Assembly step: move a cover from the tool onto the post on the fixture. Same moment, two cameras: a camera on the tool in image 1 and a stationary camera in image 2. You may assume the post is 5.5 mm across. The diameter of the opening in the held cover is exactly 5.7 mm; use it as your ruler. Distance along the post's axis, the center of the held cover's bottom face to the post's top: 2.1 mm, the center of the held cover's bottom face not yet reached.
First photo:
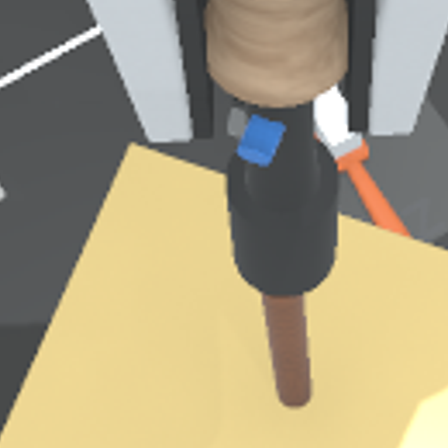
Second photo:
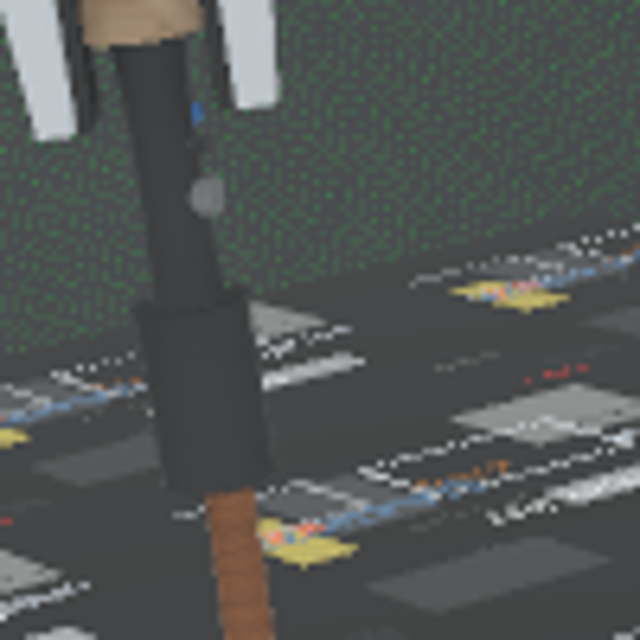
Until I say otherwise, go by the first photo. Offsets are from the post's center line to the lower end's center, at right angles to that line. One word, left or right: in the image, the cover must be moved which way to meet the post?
left
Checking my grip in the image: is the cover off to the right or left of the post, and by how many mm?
Right, 0.9 mm
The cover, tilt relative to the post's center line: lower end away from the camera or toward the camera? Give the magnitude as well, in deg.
2.5 degrees toward
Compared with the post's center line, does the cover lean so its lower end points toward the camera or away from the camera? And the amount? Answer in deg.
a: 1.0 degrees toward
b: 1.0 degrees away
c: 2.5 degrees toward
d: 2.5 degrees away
c
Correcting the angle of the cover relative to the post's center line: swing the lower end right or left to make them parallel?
Right
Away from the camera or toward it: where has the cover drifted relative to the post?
Away from it
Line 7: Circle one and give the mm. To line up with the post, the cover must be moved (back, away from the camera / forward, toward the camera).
Forward, toward the camera, 2.9 mm
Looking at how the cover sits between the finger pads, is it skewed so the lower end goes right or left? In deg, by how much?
0.0 degrees
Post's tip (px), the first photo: (280, 278)
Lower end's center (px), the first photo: (284, 250)
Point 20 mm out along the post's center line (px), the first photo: (273, 219)
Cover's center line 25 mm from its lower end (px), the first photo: (281, 160)
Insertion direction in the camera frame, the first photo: [-0.01, 0.33, 0.94]
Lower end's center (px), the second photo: (219, 477)
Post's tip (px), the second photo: (228, 488)
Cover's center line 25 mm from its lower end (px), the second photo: (183, 259)
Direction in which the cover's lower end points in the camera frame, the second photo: [0.16, 0.98, 0.12]
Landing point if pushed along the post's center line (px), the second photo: (222, 495)
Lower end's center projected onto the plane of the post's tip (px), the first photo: (285, 256)
